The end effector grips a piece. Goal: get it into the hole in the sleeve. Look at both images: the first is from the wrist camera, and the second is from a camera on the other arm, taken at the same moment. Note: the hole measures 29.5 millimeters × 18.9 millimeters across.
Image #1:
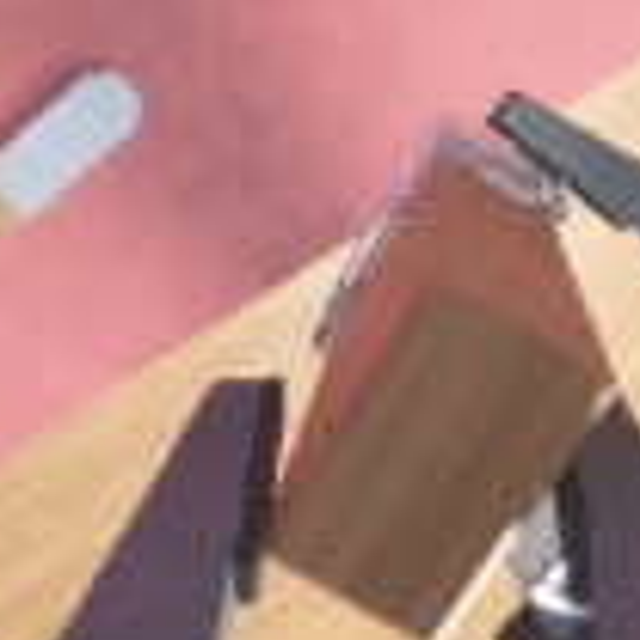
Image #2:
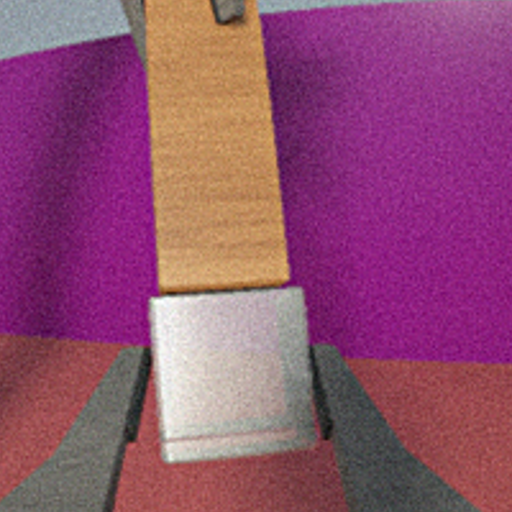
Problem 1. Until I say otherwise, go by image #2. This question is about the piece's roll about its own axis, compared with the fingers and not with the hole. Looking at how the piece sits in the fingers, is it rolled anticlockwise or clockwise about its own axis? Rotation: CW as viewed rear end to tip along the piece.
clockwise
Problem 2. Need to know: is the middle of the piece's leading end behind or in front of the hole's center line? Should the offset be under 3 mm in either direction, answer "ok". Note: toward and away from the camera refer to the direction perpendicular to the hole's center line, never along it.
ok
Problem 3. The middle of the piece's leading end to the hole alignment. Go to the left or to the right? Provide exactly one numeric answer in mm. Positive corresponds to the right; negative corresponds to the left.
0
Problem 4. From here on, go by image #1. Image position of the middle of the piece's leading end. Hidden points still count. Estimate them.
(445, 264)
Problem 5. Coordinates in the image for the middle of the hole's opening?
(445, 263)
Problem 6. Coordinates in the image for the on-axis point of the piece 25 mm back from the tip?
(443, 299)
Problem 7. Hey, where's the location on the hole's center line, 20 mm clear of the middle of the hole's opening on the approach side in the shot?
(444, 289)
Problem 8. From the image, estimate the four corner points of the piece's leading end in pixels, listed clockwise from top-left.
(445, 160), (539, 217), (444, 366), (351, 311)
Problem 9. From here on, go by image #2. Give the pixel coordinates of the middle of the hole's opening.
(222, 299)
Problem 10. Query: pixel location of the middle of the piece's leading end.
(221, 293)
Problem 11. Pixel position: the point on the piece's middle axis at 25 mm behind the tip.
(213, 192)
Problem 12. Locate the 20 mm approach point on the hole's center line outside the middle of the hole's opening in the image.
(215, 217)
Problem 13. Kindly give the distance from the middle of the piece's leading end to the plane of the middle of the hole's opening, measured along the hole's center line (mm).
1
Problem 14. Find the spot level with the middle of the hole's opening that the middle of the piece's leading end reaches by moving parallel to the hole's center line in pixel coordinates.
(221, 299)
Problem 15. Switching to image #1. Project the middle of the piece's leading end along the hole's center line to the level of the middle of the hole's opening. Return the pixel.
(445, 262)
